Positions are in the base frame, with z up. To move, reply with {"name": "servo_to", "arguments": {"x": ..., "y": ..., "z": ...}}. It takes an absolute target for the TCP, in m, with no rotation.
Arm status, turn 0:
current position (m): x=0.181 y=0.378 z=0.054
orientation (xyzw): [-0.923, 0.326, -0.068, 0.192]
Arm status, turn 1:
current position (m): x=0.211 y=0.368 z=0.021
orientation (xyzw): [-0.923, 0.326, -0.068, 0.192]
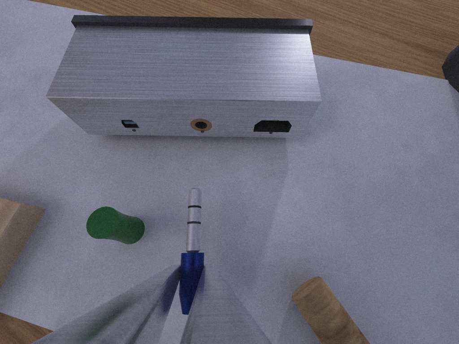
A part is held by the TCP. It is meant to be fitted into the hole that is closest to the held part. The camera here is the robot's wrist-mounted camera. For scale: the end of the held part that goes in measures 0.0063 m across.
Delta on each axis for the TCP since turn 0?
x=0.030 y=-0.010 z=-0.033
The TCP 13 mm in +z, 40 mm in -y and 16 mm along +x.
{"name": "servo_to", "arguments": {"x": 0.227, "y": 0.328, "z": 0.034}}
